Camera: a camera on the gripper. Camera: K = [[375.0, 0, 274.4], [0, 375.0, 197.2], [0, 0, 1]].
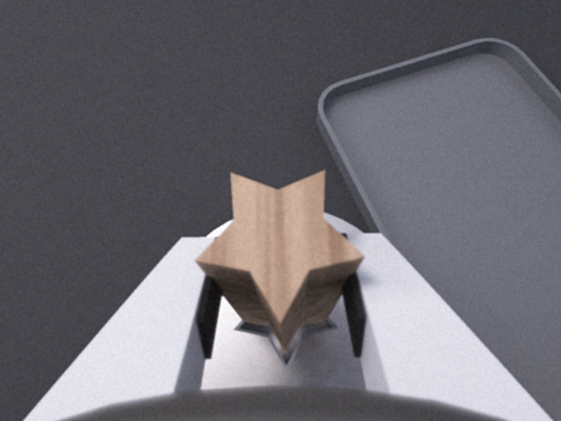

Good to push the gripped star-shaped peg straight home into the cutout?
Yes. It's lined up and straight, so slide it straight in.

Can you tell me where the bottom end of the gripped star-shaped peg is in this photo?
(284, 306)

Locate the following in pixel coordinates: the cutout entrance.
(285, 311)

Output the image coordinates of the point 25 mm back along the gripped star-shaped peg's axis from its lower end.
(283, 290)

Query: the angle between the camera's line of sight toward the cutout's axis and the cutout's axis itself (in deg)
9

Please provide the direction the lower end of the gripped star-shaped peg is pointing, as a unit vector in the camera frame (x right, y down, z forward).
[0.04, 0.44, 0.90]

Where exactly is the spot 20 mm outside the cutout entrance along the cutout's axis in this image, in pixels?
(284, 300)

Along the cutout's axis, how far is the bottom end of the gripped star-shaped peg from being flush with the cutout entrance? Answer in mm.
Can't tell exactly from nearly end-on: probably 0 to 14 mm. A look from the side would help.

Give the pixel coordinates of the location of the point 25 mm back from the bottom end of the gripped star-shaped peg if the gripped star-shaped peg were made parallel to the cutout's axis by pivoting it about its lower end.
(283, 290)

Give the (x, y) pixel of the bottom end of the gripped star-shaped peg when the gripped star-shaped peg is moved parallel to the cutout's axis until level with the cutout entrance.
(284, 310)
